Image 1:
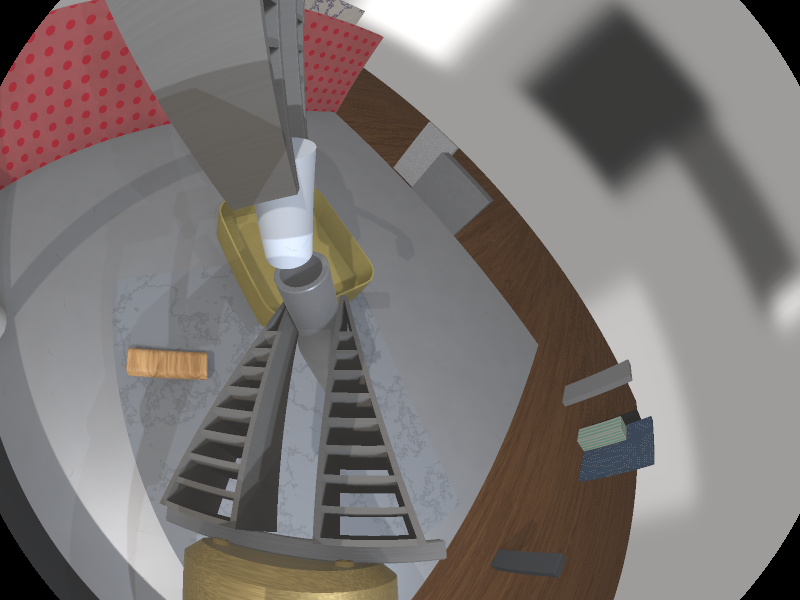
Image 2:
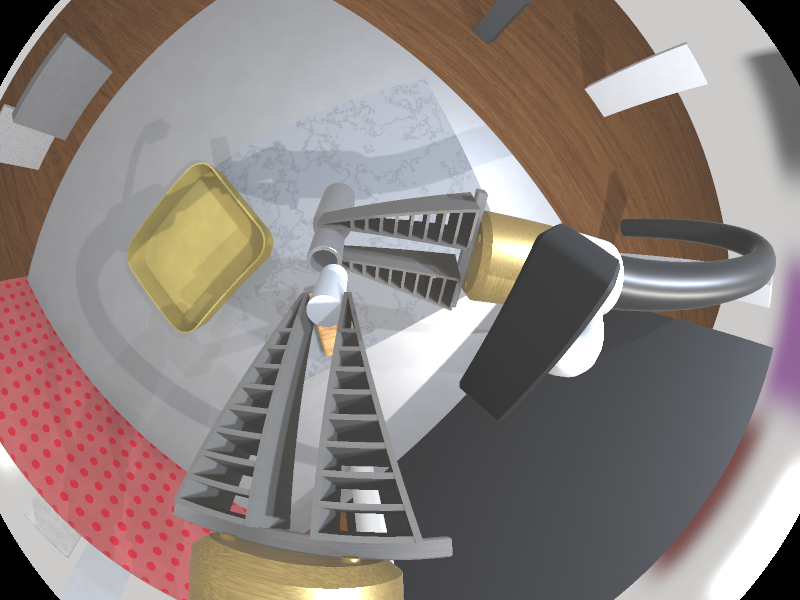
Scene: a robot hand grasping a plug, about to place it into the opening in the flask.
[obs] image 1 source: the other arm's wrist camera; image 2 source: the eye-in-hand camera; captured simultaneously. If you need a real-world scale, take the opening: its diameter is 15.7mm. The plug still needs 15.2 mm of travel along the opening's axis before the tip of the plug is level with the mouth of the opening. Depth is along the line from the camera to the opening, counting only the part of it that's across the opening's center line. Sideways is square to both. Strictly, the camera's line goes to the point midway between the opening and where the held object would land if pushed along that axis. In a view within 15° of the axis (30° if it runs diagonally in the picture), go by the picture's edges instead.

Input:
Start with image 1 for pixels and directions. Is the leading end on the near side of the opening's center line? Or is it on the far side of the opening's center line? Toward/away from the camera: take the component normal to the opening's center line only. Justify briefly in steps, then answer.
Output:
Image 1: leading end at (288,251), opening at (300,269)
Image 2: leading end at (333,276), opening at (323,262)
Let g be the gap along the axis, d the offset away from image 1's camera, and s the offset to the right in image 1
s ≈ -1.8 mm
In image 1 it looks 6.2 mm out along the axis: 0.72 g + 0.69 d + 0.01 s = 6.2
In image 2 it looks 6.6 mm across the axis (right is positive): -0.8 d - 0.6 s = 6.6
Solving: g = 15.2 mm, d = -6.9 mm
Final answer: near side
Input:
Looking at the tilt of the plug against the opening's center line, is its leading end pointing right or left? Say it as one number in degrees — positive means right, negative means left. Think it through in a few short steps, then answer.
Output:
Leading end at (288,251)
10 mm back along its center line: (286,224)
If it were straight, that would be at (280,225)
The difference has a component of 5.7 px right
At about 3.67 px/mm, that's 5.7 / 3.67 = 1.6 mm
Its back end leans asin(1.6 / 10) = 9° that way, so its leading end points left
Final answer: -9
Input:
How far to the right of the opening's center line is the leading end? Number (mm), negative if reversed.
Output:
-1.8
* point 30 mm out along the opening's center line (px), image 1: (278,197)
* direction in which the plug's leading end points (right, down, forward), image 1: [-0.18, 0.62, 0.76]
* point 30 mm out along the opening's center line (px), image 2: (317,296)
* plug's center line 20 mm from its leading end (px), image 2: (328,296)
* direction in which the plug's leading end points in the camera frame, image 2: [-0.08, -0.53, 0.85]
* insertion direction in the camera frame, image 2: [-0.10, -0.65, 0.75]
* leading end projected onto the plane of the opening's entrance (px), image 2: (336,260)
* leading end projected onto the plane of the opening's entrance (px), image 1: (300,285)
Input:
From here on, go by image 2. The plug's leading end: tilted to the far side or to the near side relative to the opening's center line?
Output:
far side
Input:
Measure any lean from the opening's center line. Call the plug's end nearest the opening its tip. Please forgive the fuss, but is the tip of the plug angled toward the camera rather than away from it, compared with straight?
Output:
No
